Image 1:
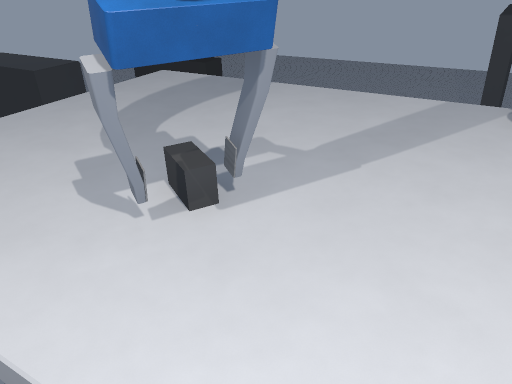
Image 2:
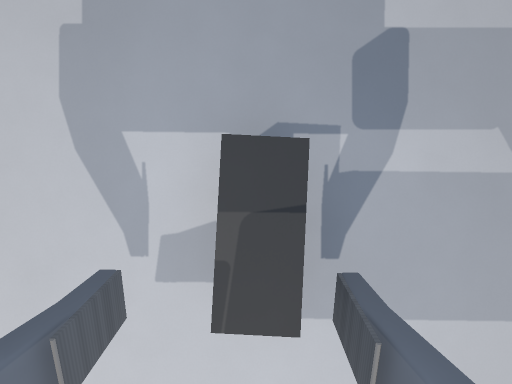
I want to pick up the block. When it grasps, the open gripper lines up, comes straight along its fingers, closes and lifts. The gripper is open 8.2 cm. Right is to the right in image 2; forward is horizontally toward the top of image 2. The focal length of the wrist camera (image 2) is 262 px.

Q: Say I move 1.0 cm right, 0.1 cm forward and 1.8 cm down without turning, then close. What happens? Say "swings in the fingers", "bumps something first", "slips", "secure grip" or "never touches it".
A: secure grip
